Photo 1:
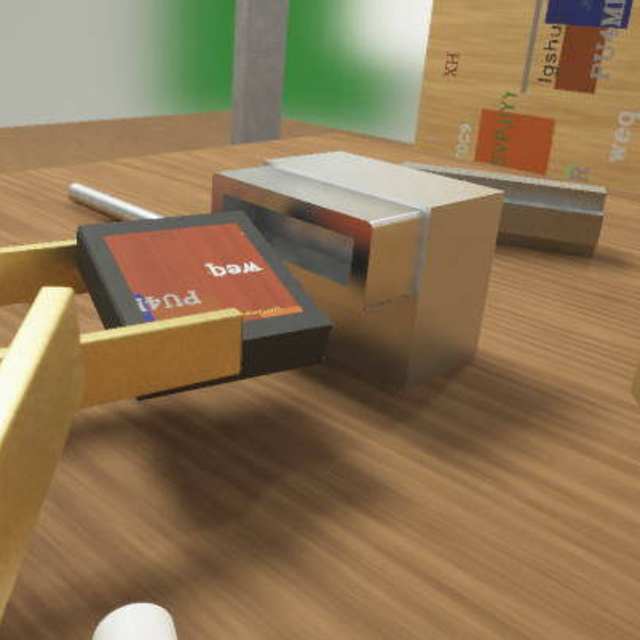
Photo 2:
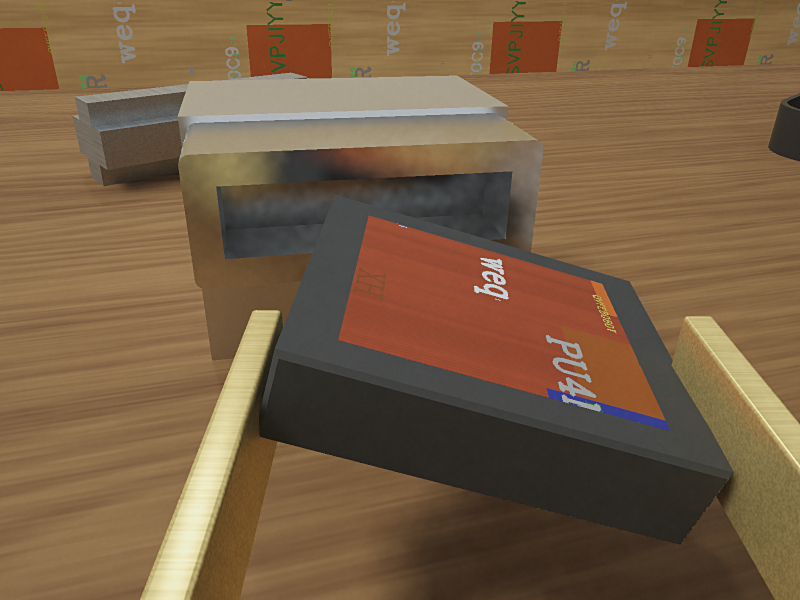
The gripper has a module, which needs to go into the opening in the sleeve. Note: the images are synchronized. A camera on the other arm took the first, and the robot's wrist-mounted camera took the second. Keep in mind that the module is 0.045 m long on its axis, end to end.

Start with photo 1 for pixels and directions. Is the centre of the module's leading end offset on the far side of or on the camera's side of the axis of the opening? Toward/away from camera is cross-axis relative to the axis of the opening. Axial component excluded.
Camera's side
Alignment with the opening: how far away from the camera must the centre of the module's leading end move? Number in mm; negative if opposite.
+11
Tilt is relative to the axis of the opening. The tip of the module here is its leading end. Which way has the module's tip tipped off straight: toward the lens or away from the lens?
Toward the lens, by 14°.
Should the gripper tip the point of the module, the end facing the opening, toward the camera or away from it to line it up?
Away from it
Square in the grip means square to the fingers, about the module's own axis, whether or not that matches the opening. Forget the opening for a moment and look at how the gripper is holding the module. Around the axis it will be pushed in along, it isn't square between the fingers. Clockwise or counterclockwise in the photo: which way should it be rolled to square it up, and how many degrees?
counterclockwise, 15 degrees
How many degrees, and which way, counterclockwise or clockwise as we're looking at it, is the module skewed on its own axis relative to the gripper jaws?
15 degrees clockwise
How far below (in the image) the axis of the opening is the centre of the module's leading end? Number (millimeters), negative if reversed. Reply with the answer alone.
+11
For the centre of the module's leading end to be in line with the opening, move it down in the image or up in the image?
Up
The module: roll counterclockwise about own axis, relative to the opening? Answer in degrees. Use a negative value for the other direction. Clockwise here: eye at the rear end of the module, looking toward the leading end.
-15
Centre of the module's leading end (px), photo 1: [280, 280]
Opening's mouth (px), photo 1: [281, 237]
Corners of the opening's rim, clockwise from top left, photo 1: [223, 193], [354, 238], [348, 287], [221, 235]
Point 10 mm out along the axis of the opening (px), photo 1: [254, 242]
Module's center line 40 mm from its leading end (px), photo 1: [125, 303]
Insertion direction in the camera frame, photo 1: [0.73, -0.19, 0.66]
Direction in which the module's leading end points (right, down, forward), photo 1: [0.88, -0.12, 0.45]
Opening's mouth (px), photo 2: [371, 214]
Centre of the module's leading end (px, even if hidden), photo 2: [473, 268]
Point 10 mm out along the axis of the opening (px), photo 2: [381, 236]
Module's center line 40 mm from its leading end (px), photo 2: [489, 426]
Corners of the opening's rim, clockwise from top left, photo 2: [216, 186], [512, 171], [505, 238], [224, 259]
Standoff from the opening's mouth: 14 mm
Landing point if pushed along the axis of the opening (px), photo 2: [450, 236]
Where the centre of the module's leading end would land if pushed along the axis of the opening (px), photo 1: [318, 270]
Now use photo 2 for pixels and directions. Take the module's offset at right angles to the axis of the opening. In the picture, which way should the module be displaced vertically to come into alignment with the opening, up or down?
Up
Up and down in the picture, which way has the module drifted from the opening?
Down
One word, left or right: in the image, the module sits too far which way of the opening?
right
